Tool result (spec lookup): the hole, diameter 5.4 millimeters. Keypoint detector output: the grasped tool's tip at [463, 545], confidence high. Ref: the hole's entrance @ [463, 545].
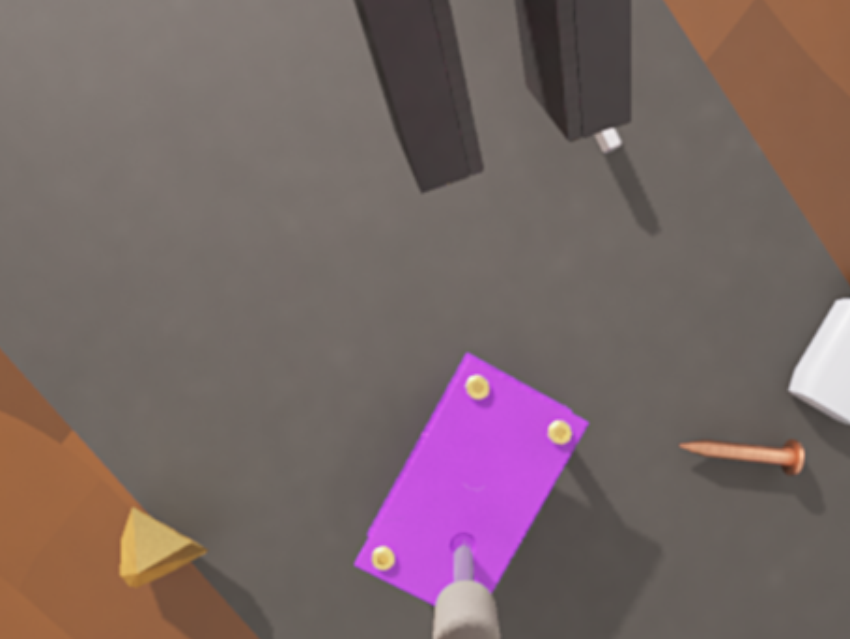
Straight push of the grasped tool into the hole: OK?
Yes. It's lined up and straight, so slide it straight in.
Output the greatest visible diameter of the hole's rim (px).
21
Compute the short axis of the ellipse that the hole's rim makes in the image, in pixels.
20
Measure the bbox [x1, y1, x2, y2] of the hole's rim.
[452, 535, 473, 555]
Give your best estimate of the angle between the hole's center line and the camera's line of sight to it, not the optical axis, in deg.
19
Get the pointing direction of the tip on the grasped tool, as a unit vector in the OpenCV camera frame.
[-0.05, -0.13, 0.99]
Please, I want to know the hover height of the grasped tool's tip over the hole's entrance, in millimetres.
0.2
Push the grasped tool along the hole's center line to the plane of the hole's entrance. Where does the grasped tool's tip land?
[463, 545]
